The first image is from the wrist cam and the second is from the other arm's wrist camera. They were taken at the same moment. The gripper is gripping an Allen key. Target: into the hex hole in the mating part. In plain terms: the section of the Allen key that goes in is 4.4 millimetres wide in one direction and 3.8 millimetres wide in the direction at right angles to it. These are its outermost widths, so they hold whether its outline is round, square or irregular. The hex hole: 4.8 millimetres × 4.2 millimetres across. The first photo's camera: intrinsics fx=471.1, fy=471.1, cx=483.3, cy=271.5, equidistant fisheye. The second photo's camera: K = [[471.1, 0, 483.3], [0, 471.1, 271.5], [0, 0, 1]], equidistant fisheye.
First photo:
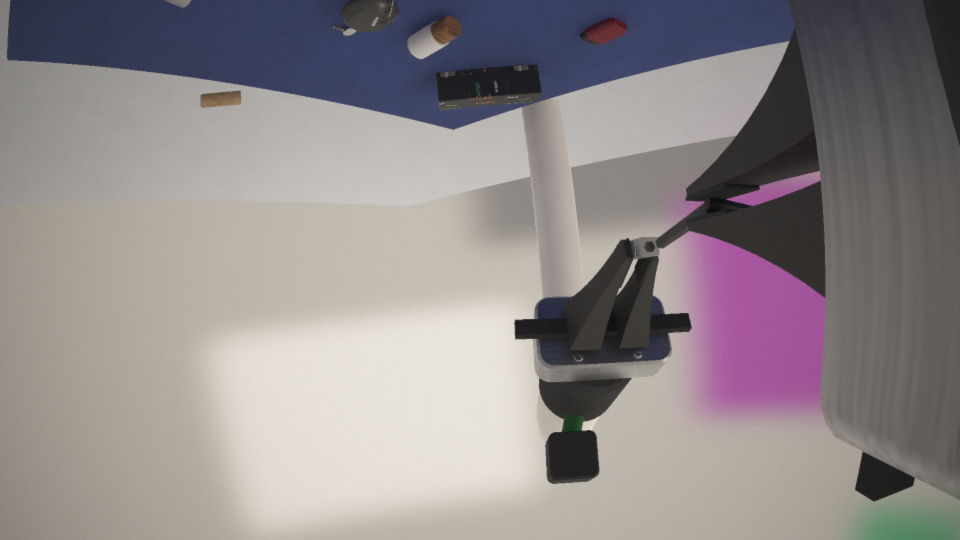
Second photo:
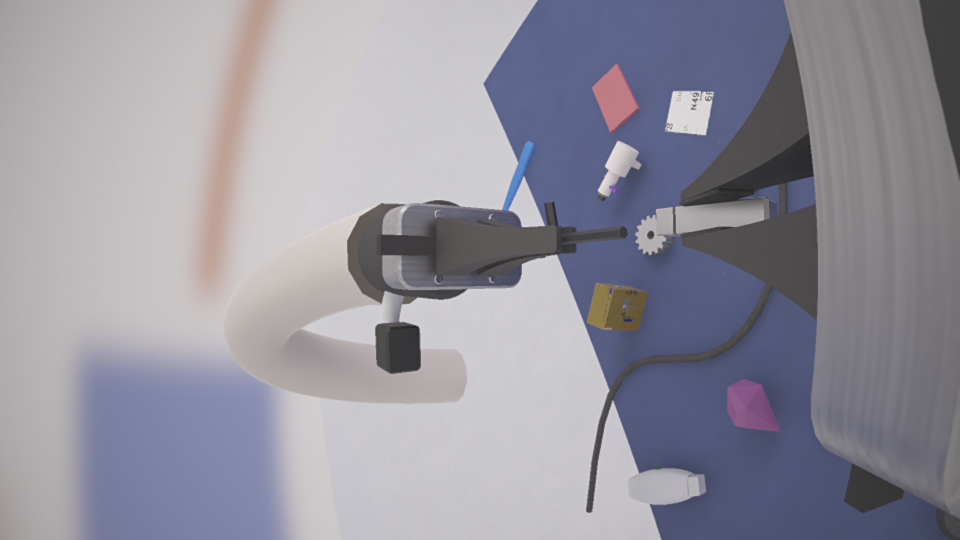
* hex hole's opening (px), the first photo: (649, 246)
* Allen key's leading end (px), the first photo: (660, 243)
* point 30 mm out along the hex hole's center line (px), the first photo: (678, 239)
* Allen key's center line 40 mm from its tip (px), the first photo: (706, 210)
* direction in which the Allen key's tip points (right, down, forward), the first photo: [0.02, 0.18, 0.98]
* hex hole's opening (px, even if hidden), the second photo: (663, 223)
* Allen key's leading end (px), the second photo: (623, 232)
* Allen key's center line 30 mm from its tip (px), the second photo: (575, 237)
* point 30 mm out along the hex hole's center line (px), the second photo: (596, 229)
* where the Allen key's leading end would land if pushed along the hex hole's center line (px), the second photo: (663, 229)
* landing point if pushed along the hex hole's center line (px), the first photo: (645, 246)

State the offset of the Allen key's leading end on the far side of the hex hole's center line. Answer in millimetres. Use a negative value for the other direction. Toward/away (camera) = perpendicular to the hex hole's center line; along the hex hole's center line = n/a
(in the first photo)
-1.8

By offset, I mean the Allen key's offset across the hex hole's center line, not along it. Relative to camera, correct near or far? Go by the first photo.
Far

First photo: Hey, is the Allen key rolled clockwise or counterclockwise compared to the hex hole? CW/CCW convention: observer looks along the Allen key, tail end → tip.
clockwise

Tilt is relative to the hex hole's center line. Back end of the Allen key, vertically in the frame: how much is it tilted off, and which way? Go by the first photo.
9°, up
